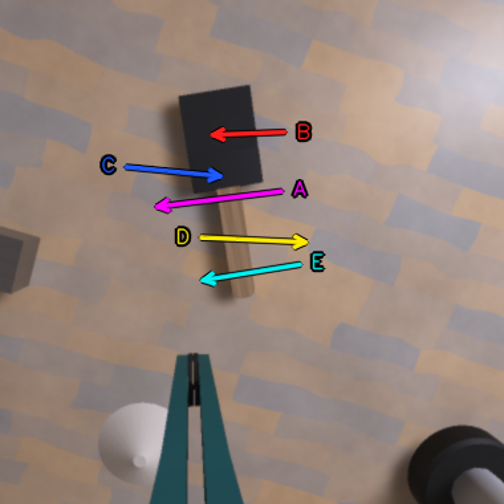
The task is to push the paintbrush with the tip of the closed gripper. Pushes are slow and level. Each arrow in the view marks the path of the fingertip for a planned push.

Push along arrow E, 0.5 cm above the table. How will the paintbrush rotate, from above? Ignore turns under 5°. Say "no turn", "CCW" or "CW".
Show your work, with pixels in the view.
The push goes from (299, 264) to (203, 280).
In the view, it goes mostly left.
The center of mass is at (226, 177).
The push's line passes below the center of mass.
Pushing left, below the center of mass, turns it clockwise.
Answer: CW
